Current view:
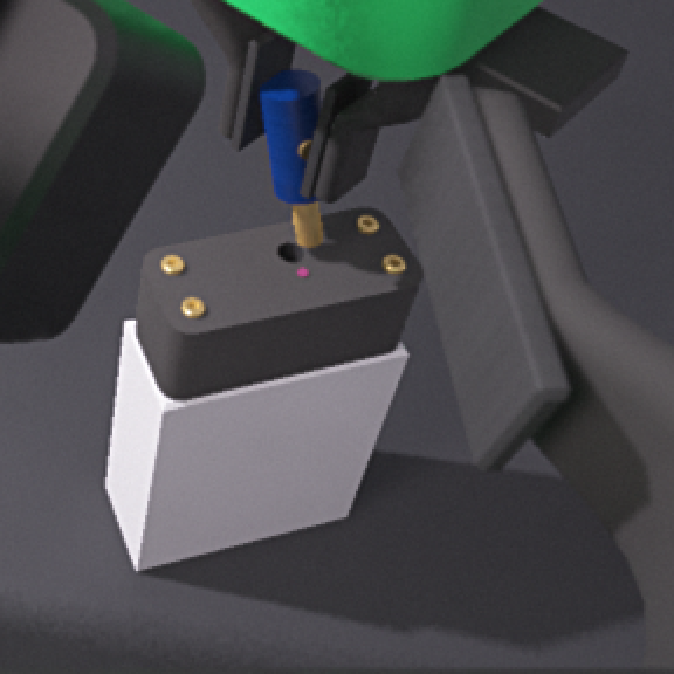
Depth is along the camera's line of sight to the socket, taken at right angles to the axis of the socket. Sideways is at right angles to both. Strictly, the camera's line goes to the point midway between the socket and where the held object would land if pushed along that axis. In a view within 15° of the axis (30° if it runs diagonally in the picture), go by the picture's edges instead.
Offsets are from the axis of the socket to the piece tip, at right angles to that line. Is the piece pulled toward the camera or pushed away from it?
pushed
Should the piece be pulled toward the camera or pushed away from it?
pulled
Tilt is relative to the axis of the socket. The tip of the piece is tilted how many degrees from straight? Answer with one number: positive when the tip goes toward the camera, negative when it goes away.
+6°
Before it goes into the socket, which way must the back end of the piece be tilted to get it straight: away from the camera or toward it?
The back end must be tilted 6° toward the camera.
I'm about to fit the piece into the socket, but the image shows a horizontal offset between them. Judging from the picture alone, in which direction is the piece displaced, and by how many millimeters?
Right, 2.9 mm.
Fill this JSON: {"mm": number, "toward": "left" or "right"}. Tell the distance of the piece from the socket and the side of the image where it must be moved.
{"mm": 2.9, "toward": "left"}
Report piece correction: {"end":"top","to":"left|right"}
{"end":"top","to":"right"}
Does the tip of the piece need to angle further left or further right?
Further left
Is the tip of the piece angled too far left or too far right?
Too far right
